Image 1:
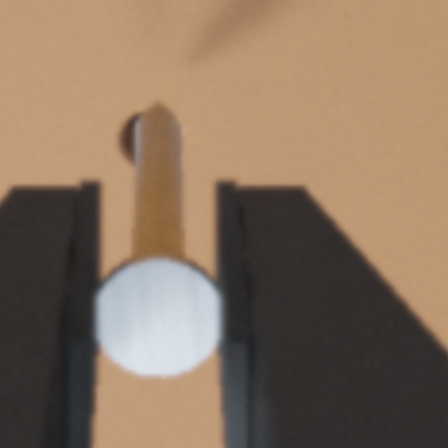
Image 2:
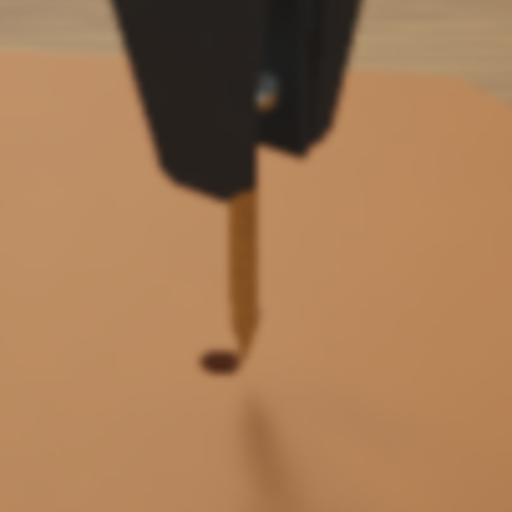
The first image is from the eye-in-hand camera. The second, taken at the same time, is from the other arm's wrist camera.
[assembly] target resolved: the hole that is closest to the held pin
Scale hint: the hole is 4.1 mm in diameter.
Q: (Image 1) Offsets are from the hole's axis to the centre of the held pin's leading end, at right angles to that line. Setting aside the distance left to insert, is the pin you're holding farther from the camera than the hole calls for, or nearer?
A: Nearer

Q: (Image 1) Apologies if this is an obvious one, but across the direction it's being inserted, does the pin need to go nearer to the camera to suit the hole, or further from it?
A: further

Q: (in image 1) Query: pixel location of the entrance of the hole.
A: (152, 139)

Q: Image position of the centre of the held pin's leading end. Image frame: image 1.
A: (158, 103)

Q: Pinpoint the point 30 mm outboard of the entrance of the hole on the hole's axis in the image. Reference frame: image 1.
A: (150, 370)

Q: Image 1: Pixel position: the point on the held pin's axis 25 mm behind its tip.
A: (158, 282)

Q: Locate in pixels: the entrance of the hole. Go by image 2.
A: (221, 361)

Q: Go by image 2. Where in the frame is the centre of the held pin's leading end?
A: (245, 358)

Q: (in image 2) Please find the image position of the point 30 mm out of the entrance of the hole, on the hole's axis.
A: (214, 82)

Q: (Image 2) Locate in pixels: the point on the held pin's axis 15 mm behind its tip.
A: (243, 223)

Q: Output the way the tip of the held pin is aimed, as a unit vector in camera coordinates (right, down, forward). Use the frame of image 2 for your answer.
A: [0.06, 0.80, 0.60]

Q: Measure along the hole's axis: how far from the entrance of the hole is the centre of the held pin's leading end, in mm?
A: 2 mm

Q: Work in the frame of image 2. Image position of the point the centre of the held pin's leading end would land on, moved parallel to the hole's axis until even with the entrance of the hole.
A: (245, 375)

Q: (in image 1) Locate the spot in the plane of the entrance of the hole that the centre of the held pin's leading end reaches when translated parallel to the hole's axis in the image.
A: (158, 92)

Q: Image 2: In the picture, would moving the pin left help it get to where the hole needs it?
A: Yes
